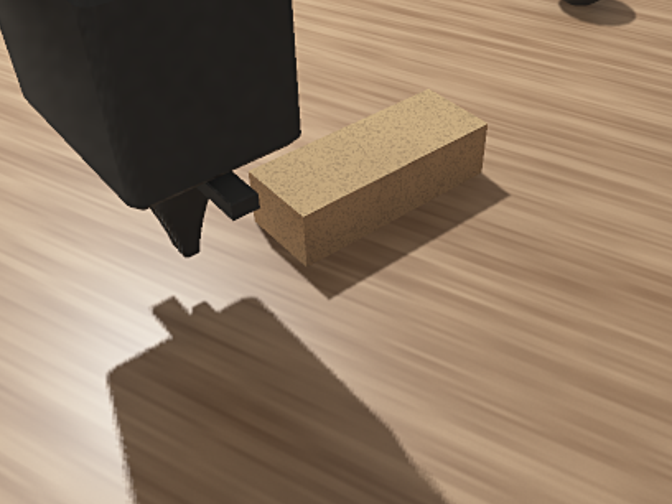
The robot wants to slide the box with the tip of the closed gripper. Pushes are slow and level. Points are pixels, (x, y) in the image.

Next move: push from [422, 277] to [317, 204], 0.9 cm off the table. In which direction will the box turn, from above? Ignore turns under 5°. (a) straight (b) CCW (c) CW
c
